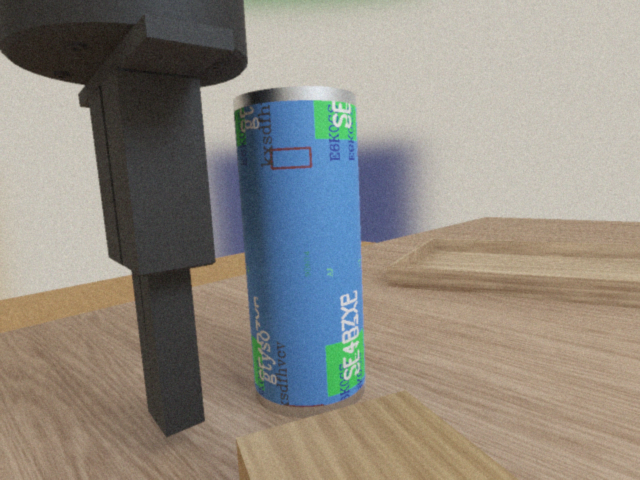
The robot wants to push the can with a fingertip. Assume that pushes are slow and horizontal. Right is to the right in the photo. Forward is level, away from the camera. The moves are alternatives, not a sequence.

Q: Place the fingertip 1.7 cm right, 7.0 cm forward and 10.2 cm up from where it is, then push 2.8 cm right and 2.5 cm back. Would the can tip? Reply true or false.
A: true

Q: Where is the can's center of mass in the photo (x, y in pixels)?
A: (303, 250)

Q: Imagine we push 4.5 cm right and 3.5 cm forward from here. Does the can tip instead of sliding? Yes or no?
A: No
